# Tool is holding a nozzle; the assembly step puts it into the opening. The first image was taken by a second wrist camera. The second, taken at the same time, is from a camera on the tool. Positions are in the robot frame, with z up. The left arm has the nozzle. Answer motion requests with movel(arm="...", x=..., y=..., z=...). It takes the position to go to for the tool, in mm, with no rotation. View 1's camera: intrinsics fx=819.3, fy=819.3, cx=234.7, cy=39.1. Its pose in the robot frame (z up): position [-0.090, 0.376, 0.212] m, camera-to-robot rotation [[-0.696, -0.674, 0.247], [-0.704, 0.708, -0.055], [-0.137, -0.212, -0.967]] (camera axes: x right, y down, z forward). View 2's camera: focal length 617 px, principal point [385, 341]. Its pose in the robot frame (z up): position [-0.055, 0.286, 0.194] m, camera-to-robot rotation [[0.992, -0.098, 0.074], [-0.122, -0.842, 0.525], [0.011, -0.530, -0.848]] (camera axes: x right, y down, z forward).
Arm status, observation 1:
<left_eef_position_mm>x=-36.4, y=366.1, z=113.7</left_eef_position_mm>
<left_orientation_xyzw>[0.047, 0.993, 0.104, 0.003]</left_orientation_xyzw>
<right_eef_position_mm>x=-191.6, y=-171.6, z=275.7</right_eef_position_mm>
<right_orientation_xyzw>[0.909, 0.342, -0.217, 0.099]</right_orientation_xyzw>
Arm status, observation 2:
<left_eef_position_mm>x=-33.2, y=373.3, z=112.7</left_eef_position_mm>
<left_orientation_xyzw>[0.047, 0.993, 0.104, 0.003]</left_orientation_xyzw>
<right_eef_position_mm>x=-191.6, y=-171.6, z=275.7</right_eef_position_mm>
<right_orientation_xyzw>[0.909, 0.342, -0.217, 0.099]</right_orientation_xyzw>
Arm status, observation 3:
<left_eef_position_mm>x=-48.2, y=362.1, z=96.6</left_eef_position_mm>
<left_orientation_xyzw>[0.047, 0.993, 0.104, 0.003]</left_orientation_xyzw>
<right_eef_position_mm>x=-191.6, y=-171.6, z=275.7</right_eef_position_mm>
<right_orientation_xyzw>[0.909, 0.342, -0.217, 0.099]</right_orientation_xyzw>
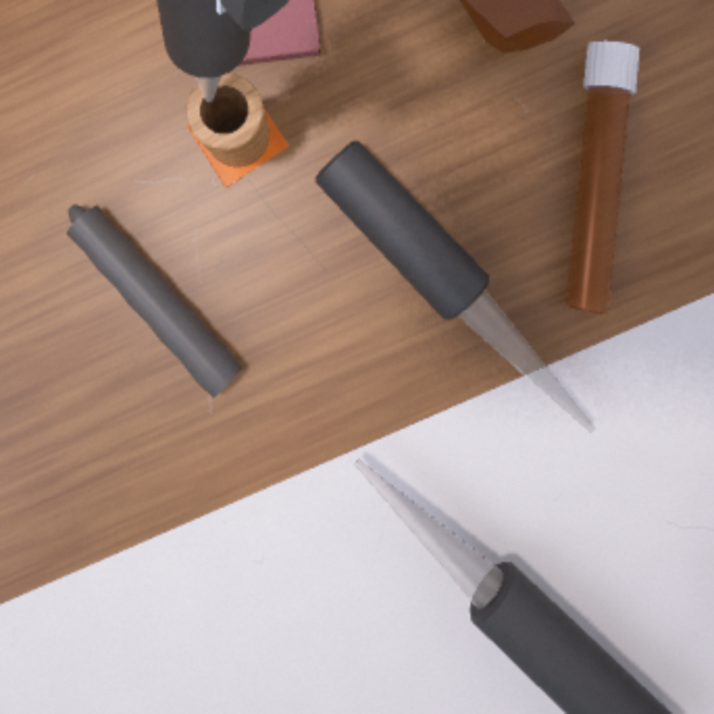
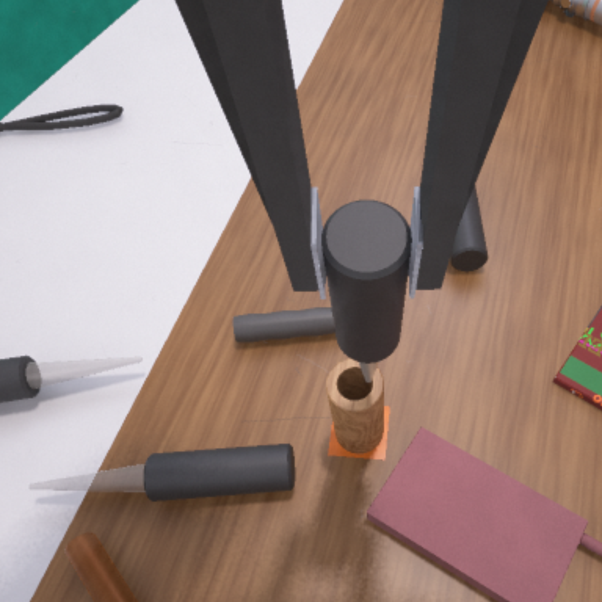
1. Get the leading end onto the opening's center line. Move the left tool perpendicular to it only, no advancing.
movel(arm="left", x=-52.7, y=361.6, z=96.5)

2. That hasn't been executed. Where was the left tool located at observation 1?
x=-36.4, y=366.1, z=113.7

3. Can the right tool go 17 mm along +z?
movel(arm="right", x=-191.6, y=-171.6, z=292.7)

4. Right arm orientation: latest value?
[0.909, 0.342, -0.217, 0.099]
